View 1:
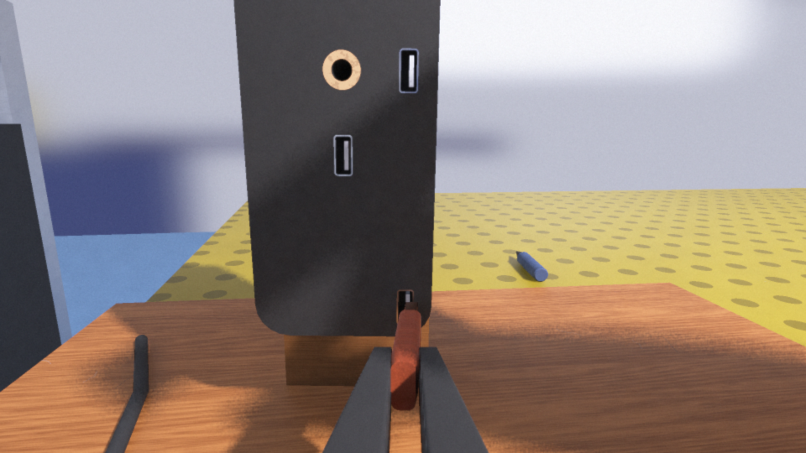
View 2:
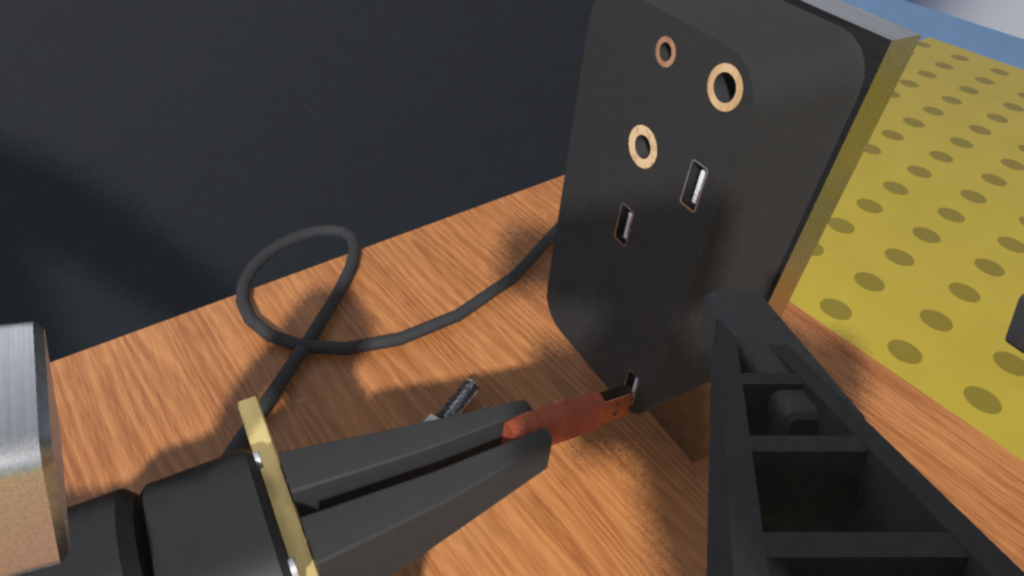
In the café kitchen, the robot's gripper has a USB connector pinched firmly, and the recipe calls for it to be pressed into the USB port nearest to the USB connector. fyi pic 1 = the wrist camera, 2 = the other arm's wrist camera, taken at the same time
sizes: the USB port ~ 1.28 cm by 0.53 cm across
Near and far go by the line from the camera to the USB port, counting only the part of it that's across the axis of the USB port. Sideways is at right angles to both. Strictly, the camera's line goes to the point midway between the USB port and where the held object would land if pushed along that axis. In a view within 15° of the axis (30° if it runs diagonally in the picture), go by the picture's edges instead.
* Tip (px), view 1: (411, 317)
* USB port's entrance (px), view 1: (405, 307)
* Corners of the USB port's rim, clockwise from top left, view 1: (398, 290), (412, 291), (412, 323), (397, 323)
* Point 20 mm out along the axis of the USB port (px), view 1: (405, 332)
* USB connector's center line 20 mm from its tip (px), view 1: (408, 341)
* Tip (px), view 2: (626, 399)
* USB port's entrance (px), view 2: (630, 386)
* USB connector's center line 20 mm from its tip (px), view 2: (577, 416)
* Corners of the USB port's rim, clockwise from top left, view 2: (629, 369), (639, 380), (631, 403), (622, 393)
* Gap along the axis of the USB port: 2.9 mm
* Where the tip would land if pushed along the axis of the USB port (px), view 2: (633, 396)
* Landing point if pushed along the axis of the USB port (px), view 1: (411, 314)

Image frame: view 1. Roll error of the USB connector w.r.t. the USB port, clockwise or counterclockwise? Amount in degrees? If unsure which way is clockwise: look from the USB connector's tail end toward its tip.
0.8 degrees counterclockwise

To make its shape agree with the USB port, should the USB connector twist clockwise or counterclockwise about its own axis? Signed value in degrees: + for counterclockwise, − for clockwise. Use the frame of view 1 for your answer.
-0.8

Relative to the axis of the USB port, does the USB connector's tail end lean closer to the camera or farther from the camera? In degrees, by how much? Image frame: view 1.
2.4 degrees closer

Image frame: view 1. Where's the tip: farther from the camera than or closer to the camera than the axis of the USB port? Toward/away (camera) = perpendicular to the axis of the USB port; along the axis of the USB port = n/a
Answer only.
Farther

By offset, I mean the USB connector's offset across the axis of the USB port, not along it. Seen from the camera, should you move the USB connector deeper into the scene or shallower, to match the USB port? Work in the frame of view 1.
Shallower

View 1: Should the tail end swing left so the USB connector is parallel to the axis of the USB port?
No
